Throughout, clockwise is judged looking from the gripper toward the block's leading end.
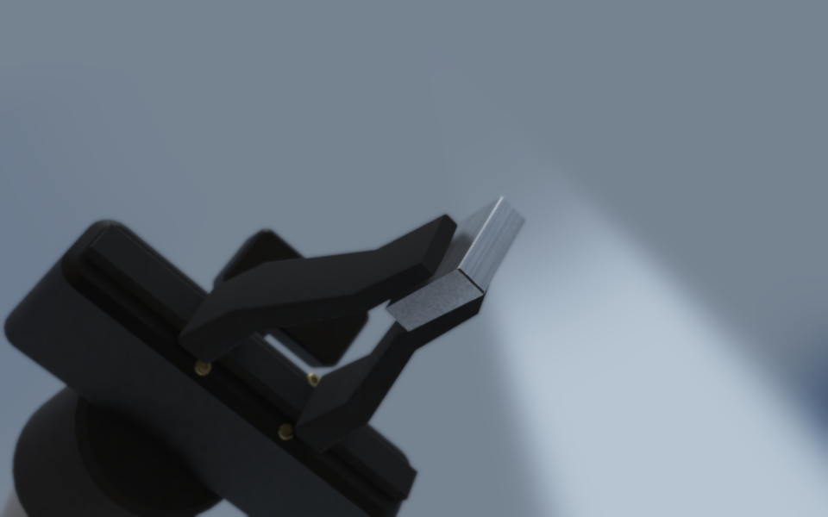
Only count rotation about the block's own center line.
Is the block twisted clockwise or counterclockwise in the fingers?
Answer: Counterclockwise
